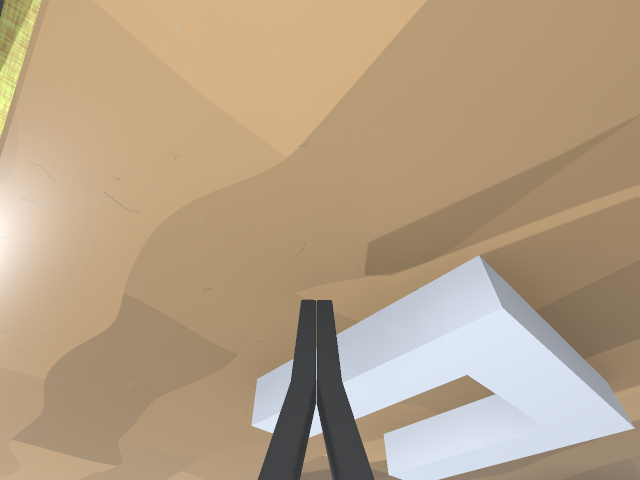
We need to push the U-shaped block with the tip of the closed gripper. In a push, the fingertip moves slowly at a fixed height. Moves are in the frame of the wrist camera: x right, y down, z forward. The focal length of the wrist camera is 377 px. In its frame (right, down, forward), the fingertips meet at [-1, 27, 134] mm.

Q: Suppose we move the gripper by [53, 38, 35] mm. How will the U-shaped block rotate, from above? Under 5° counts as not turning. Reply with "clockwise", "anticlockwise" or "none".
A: none
